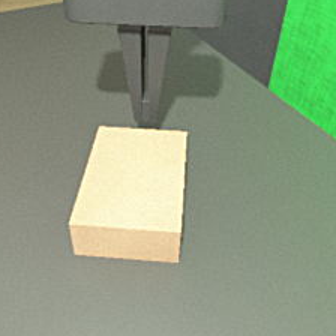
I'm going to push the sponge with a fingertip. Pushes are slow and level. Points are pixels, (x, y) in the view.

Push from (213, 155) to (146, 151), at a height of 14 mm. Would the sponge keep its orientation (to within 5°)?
No.
